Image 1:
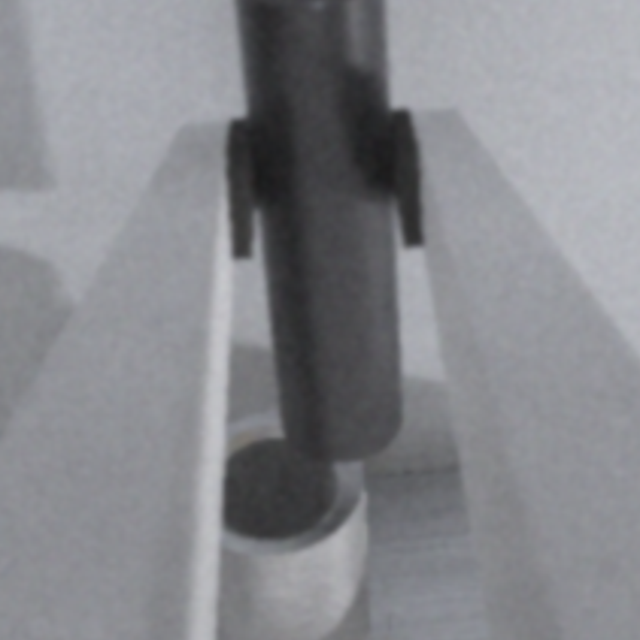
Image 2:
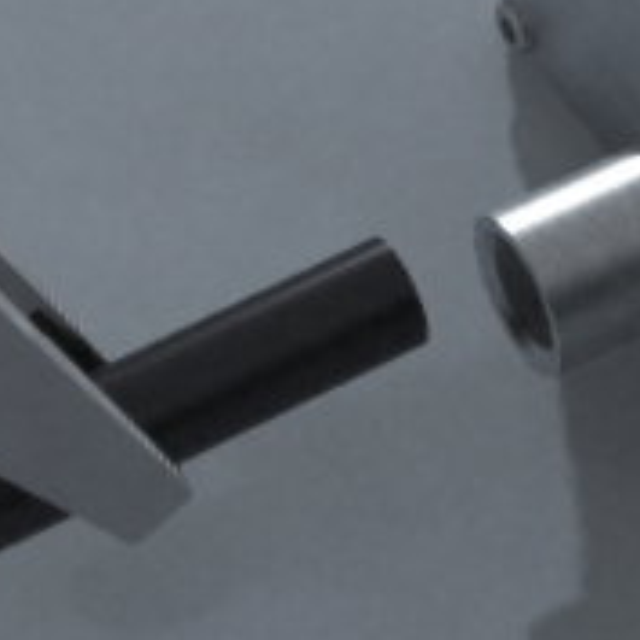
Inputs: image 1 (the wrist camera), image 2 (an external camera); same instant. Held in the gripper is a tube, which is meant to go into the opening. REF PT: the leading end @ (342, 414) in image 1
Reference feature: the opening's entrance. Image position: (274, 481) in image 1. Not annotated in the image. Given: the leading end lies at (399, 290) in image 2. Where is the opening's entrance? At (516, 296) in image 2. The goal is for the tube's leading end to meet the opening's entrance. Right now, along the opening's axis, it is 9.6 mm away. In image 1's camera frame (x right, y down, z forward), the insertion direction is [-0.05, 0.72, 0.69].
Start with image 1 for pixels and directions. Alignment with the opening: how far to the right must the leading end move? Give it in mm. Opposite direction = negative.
-7
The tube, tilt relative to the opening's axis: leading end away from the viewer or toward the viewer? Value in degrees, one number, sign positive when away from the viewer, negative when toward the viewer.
-1
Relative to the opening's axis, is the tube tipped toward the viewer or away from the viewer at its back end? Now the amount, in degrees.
1 deg away
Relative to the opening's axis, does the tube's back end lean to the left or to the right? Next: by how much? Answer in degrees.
1 deg left
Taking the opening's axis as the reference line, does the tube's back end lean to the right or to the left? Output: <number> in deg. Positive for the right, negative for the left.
-1
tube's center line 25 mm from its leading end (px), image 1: (328, 233)
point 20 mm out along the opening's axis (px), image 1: (261, 352)
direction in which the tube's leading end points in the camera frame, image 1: [-0.04, 0.74, 0.67]
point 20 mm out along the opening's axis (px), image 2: (340, 377)
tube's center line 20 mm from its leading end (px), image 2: (223, 375)
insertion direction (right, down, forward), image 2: [0.89, -0.34, 0.31]
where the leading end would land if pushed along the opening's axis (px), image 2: (481, 253)
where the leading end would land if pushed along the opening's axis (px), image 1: (345, 473)
